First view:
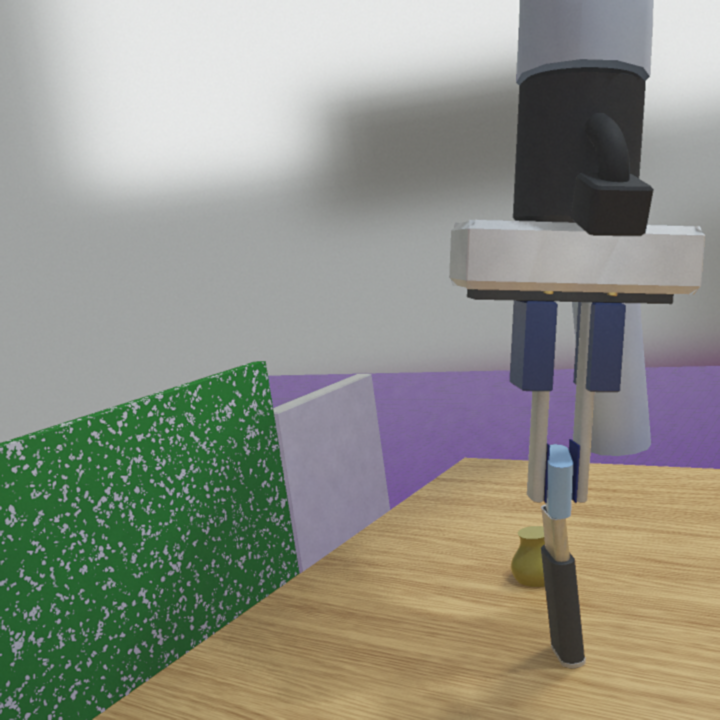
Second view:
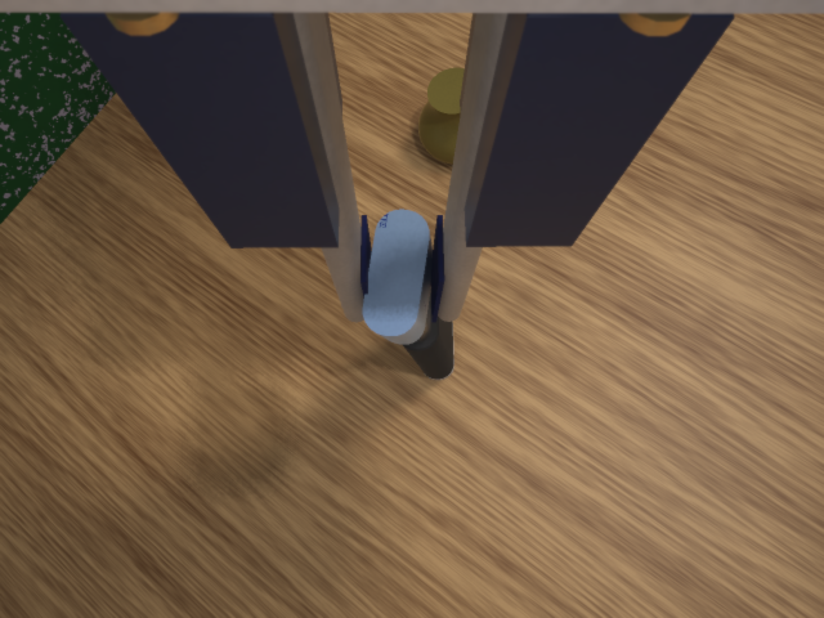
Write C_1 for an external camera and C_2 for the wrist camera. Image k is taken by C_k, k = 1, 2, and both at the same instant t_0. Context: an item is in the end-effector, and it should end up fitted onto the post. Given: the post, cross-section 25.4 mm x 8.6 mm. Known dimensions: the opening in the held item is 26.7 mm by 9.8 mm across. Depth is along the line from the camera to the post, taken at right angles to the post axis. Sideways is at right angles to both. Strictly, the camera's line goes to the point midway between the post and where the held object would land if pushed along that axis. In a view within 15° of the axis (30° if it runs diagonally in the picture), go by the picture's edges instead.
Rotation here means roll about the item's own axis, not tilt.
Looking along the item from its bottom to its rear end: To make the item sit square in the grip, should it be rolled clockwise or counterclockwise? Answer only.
Clockwise

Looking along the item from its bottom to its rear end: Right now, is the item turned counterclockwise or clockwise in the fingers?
Counterclockwise
